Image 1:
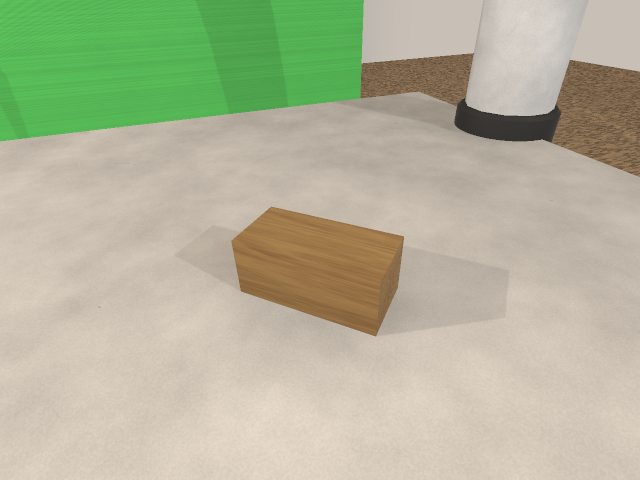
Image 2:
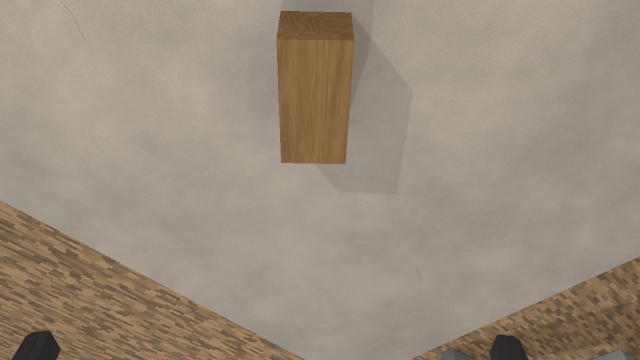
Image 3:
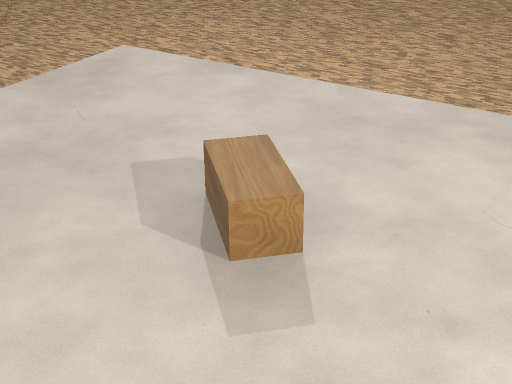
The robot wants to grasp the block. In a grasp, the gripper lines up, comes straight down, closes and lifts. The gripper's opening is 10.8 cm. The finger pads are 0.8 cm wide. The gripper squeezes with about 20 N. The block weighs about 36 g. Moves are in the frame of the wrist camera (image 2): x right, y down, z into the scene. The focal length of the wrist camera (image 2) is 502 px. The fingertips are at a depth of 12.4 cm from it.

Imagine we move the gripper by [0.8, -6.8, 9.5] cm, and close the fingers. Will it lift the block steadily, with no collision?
No

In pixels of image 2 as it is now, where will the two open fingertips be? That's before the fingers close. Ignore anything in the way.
[189, 113] and [436, 116]

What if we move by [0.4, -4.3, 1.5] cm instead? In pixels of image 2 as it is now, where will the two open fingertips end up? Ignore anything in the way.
[98, 165] and [486, 169]

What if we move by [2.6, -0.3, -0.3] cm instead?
[155, 329] and [602, 333]

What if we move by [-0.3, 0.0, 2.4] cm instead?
[88, 313] and [453, 316]

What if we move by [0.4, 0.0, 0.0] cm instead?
[72, 339] and [507, 342]

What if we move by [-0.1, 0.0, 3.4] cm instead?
[109, 305] and [451, 309]

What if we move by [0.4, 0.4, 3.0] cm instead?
[121, 321] and [473, 324]

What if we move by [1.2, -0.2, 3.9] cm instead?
[156, 293] and [488, 296]

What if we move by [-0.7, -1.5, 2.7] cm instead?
[81, 260] and [439, 264]
